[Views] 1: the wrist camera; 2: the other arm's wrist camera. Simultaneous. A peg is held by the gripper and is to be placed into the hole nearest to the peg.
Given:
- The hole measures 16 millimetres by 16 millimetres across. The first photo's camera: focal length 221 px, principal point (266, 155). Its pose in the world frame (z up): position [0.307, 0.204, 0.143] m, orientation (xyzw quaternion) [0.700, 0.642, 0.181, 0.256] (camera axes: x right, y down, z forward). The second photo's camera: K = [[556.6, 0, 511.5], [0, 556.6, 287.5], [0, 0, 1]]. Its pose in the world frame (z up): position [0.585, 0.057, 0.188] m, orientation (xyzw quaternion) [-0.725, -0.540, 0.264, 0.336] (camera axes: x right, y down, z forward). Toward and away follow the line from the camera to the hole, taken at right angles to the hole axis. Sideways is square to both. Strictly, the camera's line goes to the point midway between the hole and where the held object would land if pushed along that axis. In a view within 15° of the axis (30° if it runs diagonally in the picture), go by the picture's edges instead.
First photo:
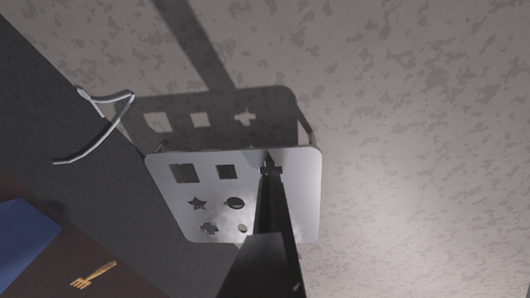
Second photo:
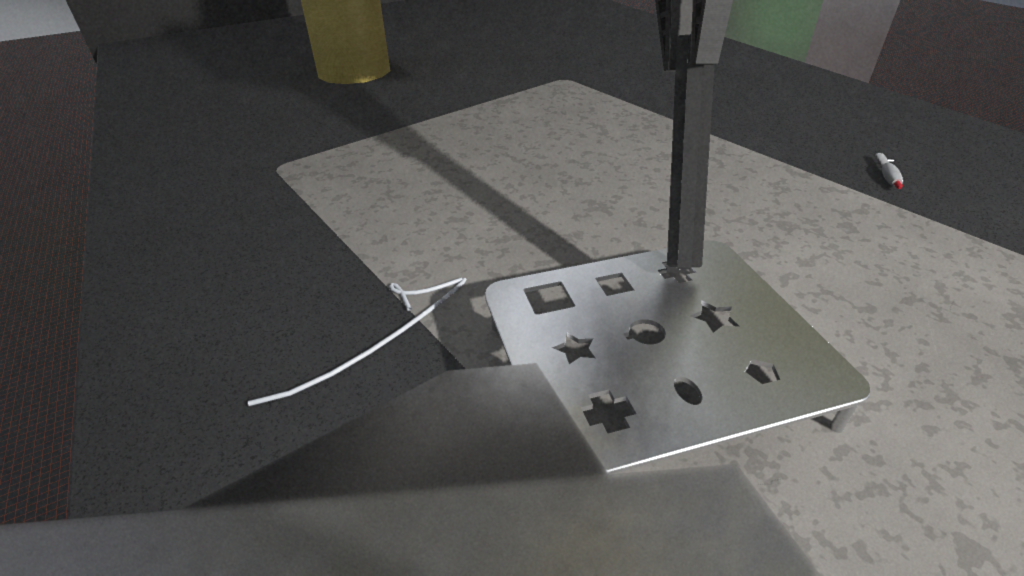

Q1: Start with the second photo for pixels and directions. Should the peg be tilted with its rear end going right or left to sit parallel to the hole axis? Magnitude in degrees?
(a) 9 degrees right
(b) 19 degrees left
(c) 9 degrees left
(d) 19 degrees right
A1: a
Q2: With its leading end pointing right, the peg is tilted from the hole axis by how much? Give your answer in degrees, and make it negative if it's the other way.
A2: +9
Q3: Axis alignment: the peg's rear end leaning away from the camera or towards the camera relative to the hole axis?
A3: away
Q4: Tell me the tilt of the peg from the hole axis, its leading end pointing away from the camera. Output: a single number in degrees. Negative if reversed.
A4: -23
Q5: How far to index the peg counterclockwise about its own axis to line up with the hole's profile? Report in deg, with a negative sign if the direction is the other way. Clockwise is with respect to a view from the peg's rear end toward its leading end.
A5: +31
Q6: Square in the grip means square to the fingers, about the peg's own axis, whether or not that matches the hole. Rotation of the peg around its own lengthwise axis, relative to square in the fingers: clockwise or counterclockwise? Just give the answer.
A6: clockwise
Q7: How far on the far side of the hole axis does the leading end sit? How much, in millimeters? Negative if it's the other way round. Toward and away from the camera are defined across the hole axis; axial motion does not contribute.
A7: -3.5
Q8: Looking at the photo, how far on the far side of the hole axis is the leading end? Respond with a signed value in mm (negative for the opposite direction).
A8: -3.5
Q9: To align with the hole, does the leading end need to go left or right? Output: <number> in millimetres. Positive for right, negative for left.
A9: -2.7
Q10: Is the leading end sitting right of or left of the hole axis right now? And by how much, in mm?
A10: right, 2.7 mm
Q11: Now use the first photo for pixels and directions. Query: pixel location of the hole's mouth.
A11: (270, 170)
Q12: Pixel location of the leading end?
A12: (271, 181)
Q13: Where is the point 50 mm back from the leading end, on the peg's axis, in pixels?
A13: (272, 214)
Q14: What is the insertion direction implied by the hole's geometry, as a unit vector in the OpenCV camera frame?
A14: [0.08, -0.59, 0.80]
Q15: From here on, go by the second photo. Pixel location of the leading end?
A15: (684, 266)
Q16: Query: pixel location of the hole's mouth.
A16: (676, 271)
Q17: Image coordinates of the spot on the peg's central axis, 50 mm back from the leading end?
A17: (689, 154)
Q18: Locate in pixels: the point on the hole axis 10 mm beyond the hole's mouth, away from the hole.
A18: (680, 254)
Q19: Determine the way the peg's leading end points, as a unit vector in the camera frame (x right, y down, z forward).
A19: [0.03, 0.97, 0.25]
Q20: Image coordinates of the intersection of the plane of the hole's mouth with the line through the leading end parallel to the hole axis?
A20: (681, 276)
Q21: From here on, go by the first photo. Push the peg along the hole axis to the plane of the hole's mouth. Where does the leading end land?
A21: (271, 175)
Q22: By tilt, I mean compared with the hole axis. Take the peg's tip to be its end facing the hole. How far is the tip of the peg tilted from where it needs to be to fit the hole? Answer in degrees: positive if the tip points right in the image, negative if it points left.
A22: -2°
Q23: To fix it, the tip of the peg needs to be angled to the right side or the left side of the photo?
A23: It needs to be angled to the right side.
